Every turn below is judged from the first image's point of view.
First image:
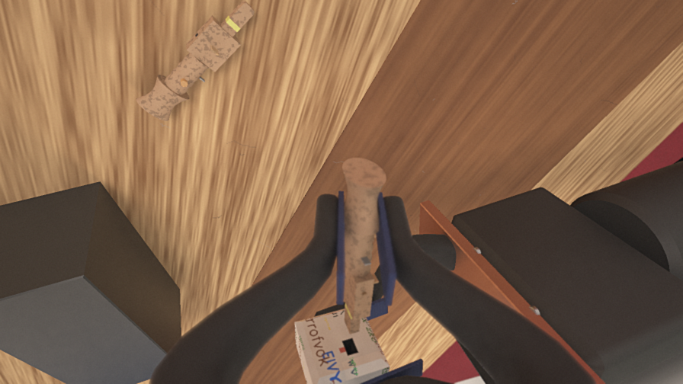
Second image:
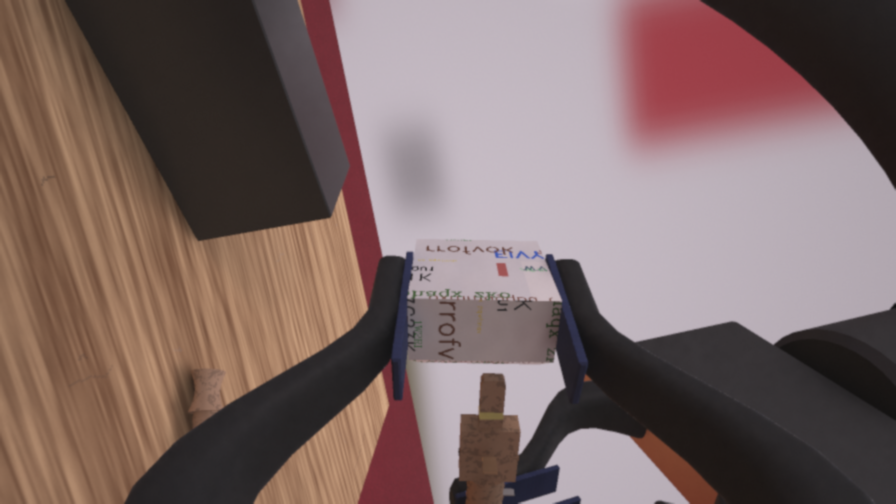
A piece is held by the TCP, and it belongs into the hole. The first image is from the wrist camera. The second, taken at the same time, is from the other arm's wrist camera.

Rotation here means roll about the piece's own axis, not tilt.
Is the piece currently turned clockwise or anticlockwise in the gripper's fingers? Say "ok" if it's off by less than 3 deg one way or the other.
Anticlockwise

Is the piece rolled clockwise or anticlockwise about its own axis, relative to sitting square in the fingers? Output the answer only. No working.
Anticlockwise

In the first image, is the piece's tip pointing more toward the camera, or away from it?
Away
